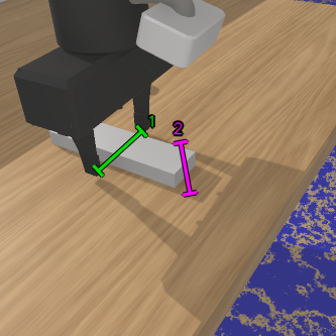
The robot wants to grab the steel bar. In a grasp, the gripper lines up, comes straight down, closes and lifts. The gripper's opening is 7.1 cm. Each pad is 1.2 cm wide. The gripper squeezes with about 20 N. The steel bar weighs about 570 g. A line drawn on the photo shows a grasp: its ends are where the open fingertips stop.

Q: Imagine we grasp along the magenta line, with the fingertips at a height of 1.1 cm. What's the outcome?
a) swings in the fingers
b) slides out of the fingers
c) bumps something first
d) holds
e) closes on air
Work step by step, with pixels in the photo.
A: Open fingertips: (180, 142) and (189, 193)
Way in: clear.
The fingers overlap it by 0.4 cm from their tips.
They meet a corner or a slope.
That's too steep for friction to hold.
Answer: b
